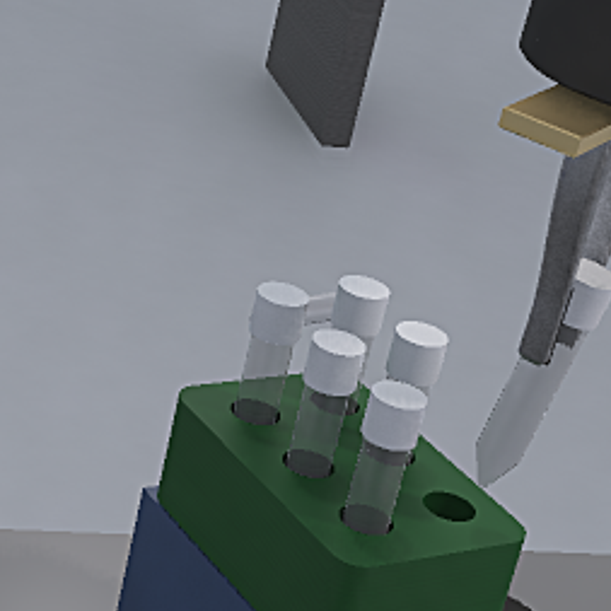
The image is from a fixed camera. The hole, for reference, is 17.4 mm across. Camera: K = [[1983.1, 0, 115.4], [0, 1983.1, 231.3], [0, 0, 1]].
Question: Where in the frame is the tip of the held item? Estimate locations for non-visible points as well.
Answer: (481, 483)

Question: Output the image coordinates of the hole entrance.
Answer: (449, 506)

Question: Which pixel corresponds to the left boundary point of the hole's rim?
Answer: (422, 498)

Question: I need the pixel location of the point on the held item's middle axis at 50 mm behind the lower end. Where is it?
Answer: (547, 356)

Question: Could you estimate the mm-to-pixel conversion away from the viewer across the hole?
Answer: 1.5

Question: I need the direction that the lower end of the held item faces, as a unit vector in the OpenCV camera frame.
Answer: [-0.31, 0.83, 0.47]

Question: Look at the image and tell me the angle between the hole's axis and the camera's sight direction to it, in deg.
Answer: 61 deg

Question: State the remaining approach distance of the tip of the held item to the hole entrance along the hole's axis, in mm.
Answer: 14.5 mm

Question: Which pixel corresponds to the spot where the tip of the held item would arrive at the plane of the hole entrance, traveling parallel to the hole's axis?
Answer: (470, 522)

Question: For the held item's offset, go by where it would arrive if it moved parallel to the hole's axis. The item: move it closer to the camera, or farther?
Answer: Farther

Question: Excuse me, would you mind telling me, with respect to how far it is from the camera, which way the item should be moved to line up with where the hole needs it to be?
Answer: Farther from the camera

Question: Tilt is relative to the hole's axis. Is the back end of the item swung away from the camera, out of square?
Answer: No

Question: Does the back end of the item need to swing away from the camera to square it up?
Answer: Yes

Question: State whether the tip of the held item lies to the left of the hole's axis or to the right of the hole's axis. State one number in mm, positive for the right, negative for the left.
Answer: 7.7

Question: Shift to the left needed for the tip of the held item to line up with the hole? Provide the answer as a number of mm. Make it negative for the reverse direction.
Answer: 7.7
